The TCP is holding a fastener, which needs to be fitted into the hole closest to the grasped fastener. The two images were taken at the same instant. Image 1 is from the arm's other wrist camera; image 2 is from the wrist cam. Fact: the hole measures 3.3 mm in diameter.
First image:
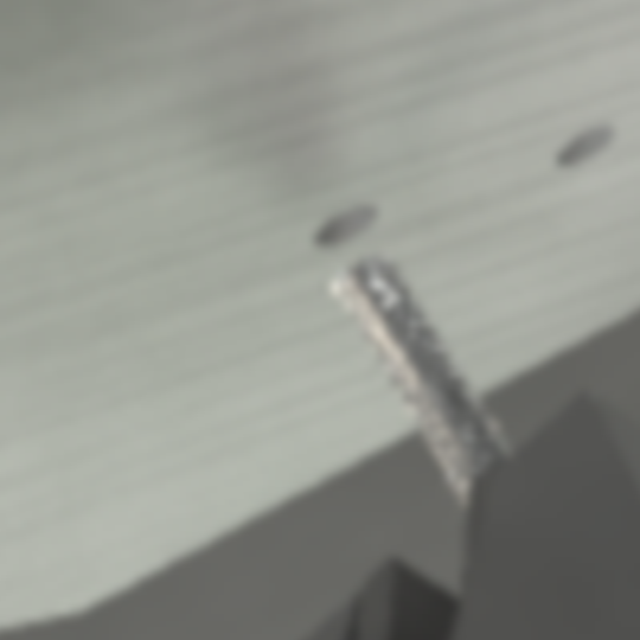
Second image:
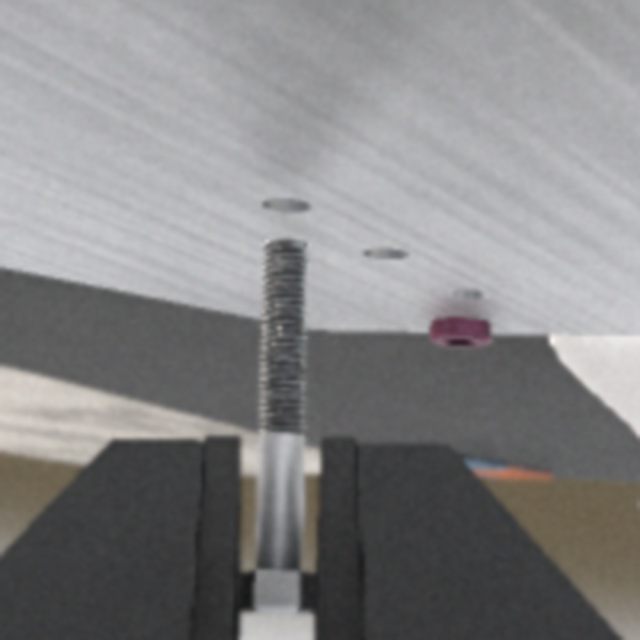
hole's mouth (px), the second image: x=287, y=205
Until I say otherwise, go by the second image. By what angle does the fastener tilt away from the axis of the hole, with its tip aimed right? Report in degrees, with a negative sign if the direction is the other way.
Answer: -2
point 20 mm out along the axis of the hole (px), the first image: x=558, y=598
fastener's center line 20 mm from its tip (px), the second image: x=279, y=556
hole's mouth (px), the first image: x=346, y=226
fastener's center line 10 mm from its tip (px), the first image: x=473, y=453
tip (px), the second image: x=285, y=242
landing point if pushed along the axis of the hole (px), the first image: x=336, y=225
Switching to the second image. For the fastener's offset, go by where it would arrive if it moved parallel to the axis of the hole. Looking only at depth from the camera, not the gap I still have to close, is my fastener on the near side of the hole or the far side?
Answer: It's on the near side.
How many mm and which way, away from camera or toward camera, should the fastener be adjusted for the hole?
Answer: 0.7 mm away from the camera.
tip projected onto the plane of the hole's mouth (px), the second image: x=287, y=202
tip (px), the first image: x=363, y=272
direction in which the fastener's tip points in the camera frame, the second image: [0.02, -0.99, 0.10]
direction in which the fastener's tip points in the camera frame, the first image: [-0.51, -0.82, 0.26]
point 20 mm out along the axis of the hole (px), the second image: x=270, y=516
